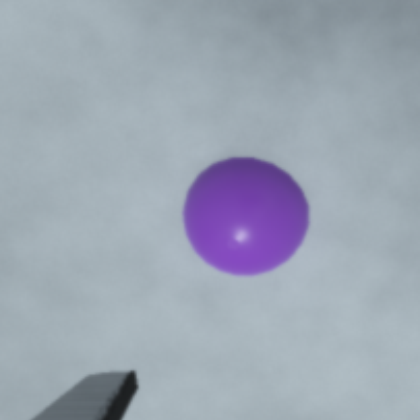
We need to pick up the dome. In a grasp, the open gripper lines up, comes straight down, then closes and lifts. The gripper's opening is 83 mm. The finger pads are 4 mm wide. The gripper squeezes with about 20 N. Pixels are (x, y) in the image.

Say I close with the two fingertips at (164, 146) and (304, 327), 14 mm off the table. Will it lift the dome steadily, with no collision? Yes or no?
No
